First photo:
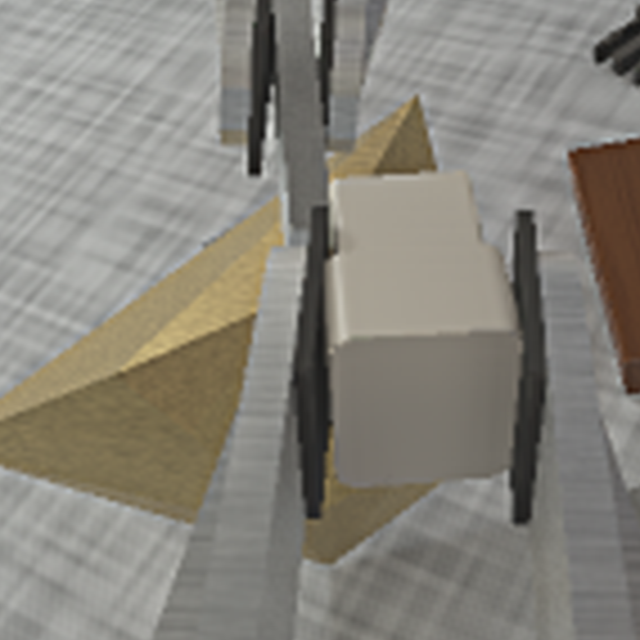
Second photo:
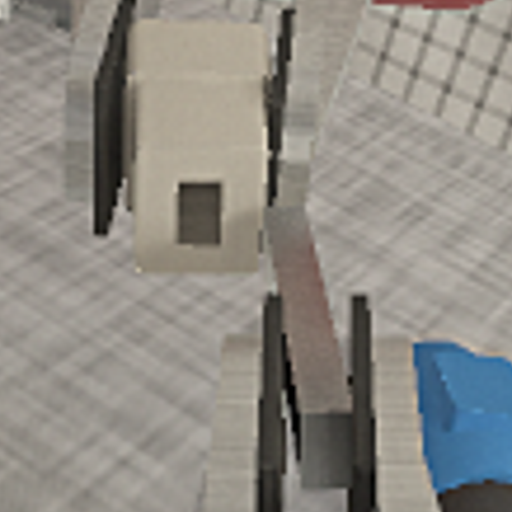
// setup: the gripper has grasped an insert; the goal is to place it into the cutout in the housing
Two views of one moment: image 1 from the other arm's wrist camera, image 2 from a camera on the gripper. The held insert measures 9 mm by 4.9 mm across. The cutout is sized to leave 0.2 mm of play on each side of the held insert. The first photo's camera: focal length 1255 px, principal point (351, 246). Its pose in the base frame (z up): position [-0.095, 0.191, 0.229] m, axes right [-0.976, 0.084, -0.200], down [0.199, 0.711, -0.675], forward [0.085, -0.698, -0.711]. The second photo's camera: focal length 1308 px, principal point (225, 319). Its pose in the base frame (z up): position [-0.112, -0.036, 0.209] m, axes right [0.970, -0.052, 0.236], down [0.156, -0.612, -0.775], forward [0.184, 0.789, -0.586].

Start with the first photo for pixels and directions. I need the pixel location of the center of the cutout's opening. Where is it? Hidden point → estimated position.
(399, 239)

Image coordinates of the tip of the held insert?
(309, 254)

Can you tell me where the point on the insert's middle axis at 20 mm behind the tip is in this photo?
(298, 128)

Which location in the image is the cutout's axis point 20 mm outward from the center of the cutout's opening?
(383, 133)

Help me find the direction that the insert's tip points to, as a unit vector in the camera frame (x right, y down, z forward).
[0.09, 0.78, -0.62]

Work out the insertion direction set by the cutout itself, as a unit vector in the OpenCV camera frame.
[0.07, 0.66, -0.74]

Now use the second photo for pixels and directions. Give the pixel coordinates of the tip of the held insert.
(284, 240)

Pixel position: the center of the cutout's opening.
(199, 214)

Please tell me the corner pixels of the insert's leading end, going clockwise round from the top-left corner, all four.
(262, 208), (304, 204), (305, 271), (265, 274)

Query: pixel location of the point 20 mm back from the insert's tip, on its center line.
(302, 330)

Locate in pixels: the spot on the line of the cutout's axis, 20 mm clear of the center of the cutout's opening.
(203, 327)

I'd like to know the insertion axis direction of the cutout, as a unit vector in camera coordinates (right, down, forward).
[-0.04, -0.66, 0.75]

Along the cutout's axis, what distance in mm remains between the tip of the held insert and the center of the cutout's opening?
1.3 mm

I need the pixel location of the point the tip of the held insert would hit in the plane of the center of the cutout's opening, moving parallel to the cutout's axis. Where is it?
(283, 233)

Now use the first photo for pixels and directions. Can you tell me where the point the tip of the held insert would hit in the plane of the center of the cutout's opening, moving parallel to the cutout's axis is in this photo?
(310, 261)

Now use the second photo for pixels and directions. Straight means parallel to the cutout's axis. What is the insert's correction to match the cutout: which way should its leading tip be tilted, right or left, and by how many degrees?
Right, 2.0 degrees

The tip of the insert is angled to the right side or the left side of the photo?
It is angled to the left side.

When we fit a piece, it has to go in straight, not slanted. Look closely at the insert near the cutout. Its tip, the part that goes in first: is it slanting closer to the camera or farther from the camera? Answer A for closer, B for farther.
B

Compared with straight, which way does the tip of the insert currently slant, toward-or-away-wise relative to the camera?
Away from the camera

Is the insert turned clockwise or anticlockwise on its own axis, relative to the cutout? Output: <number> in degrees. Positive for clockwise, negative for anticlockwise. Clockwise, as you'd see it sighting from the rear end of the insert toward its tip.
-5.9

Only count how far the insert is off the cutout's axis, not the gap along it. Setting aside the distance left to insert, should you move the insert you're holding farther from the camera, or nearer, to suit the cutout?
Nearer

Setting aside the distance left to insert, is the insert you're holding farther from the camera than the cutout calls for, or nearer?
Farther
